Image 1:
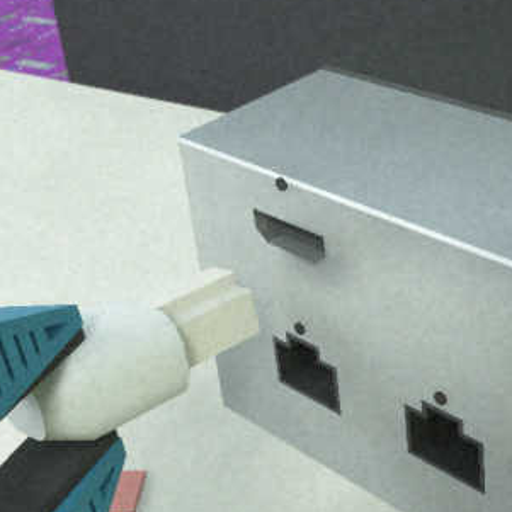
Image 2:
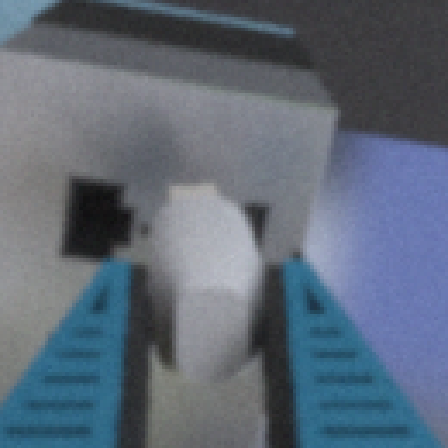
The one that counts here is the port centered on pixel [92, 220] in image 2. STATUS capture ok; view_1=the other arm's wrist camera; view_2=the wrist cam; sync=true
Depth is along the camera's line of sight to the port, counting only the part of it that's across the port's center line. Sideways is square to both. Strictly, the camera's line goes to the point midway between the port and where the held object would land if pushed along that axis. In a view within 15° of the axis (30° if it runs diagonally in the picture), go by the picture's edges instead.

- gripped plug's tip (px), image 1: [231, 303]
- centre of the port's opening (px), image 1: [306, 375]
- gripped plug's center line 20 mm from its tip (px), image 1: [120, 357]
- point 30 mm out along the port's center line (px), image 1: [152, 475]
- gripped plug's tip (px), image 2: [192, 222]
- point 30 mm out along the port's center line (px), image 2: [63, 299]
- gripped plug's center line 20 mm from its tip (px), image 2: [201, 277]
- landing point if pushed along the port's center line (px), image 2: [193, 205]
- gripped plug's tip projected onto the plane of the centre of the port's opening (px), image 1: [271, 280]
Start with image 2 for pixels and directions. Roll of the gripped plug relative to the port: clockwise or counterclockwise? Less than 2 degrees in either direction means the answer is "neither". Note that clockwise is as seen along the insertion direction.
counterclockwise
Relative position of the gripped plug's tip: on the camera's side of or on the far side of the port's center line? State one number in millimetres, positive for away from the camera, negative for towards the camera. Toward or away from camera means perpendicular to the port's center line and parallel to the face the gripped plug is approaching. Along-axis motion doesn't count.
-6
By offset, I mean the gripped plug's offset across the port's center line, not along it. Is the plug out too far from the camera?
No
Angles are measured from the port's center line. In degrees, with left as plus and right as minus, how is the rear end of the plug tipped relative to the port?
-4°
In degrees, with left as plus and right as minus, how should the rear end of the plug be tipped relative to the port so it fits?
+4°
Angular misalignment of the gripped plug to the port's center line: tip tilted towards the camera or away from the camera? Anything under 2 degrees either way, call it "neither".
neither
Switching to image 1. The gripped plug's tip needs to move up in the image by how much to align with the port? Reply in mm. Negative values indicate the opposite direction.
-15
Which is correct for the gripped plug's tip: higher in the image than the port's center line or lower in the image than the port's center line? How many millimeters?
15 mm higher
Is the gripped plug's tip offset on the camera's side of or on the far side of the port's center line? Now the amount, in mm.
6 mm to the camera's side
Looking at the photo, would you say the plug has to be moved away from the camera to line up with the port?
Yes
